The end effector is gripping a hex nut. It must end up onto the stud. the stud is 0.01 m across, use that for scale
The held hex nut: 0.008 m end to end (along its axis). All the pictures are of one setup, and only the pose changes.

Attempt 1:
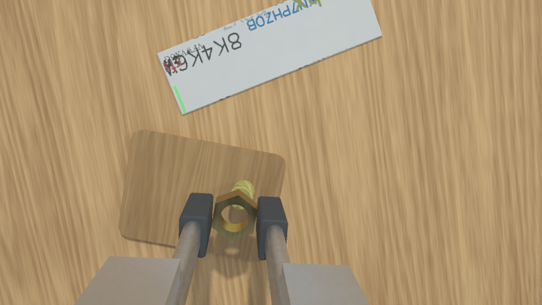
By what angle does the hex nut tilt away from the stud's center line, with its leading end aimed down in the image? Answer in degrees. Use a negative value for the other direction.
-4.3

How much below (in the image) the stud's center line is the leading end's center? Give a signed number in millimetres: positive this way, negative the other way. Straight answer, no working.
3

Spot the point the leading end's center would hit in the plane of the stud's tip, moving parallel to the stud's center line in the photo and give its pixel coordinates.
(237, 204)

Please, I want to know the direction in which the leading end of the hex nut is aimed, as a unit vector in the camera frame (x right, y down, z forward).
[-0.07, -0.19, 0.98]

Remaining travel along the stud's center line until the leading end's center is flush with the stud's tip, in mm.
Hard to tell from nearly end-on: probably 5 to 24 mm. A look from the side would help.

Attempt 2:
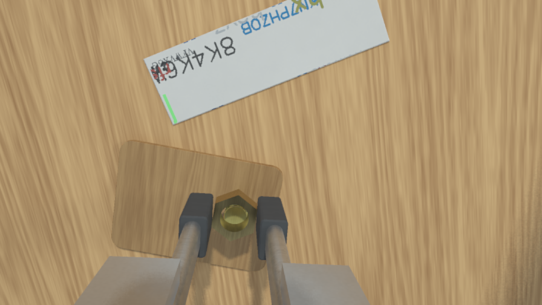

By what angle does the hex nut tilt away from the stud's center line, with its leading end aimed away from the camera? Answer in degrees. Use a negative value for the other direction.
4.5

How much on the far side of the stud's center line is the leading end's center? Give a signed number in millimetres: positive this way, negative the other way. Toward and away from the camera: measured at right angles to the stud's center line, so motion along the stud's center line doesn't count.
-4

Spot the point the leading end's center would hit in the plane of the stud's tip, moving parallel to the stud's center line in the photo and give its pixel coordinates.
(235, 207)

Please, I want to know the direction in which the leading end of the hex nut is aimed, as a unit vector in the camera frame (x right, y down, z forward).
[-0.07, -0.19, 0.98]

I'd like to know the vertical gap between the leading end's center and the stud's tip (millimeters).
4 mm

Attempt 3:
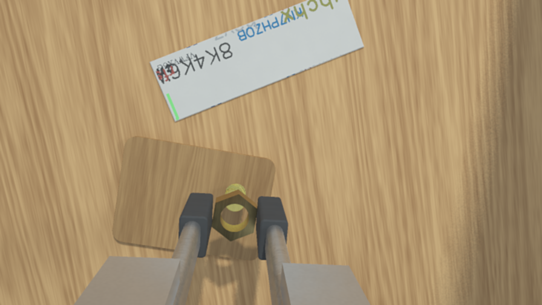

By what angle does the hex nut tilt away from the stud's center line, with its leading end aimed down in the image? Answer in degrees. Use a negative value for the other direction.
-0.7

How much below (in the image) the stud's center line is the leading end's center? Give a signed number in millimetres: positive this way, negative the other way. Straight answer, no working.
0

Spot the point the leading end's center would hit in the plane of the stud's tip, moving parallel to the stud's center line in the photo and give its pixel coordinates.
(235, 200)

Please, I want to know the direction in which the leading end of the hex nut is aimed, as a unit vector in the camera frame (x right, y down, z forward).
[-0.10, -0.13, 0.99]

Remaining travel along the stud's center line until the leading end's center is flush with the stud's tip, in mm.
Hard to tell from nearly end-on: probably 14 to 33 mm. A look from the side would help.

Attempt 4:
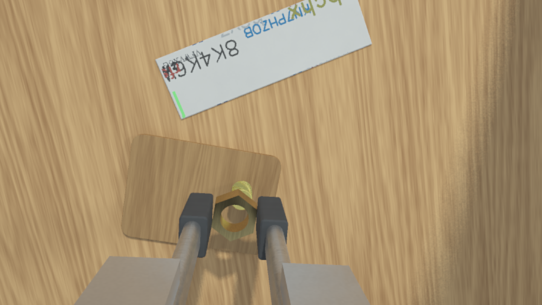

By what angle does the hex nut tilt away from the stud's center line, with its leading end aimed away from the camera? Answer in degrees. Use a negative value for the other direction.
-1.2

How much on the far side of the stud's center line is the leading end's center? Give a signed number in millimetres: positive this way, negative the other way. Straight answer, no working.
-2

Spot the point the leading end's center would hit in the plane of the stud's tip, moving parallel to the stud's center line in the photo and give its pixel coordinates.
(235, 194)

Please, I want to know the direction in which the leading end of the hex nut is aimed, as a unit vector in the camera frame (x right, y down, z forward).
[-0.08, -0.21, 0.97]

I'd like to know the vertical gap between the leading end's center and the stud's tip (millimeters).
22 mm

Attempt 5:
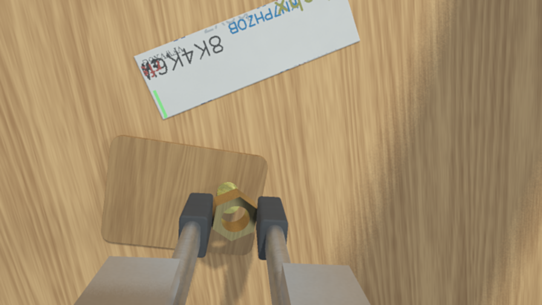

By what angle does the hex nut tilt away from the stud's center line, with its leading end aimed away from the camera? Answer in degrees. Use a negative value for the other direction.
-4.5

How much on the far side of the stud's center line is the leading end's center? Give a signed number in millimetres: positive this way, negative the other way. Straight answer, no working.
-4

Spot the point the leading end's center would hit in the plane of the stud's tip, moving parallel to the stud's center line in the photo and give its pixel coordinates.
(230, 194)

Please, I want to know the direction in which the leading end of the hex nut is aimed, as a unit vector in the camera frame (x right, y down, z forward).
[-0.24, -0.30, 0.92]

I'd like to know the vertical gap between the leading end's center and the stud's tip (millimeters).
17 mm
